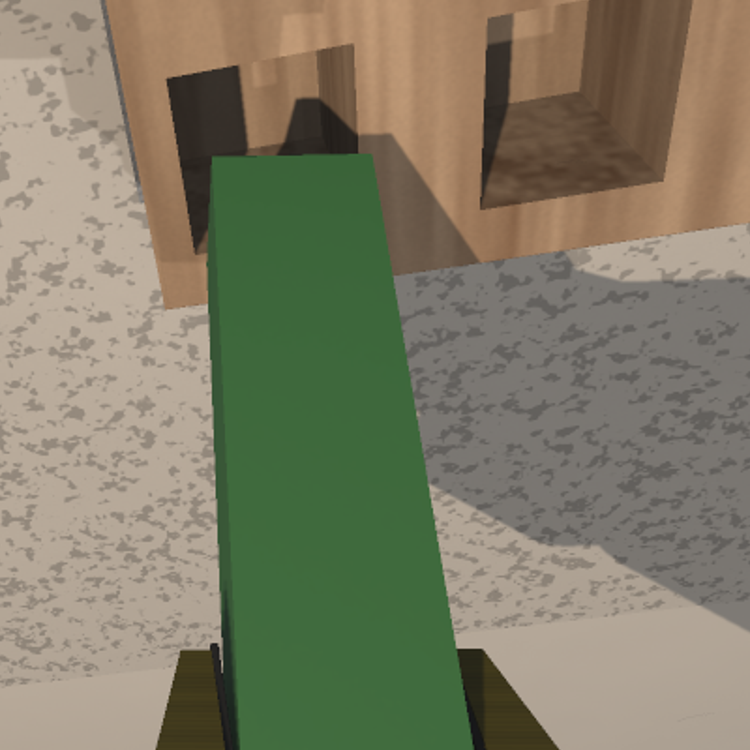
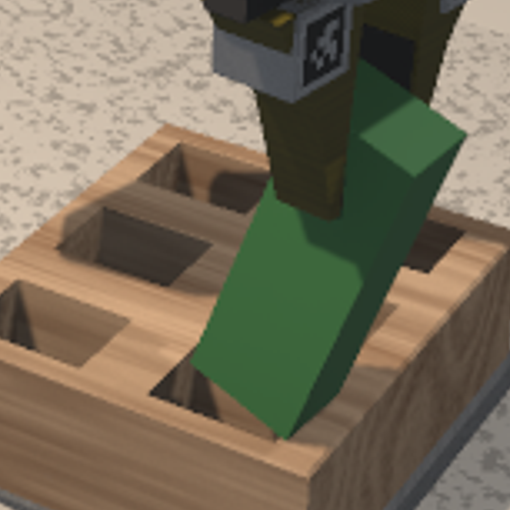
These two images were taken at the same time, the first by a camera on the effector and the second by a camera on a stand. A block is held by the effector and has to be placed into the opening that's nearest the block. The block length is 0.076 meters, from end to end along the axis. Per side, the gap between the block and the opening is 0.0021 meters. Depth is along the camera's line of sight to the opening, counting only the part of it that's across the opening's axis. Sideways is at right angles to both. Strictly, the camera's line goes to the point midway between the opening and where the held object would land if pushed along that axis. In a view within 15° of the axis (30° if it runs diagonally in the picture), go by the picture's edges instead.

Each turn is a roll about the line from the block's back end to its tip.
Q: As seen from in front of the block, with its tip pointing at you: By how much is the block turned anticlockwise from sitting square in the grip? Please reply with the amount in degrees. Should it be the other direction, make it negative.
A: -3
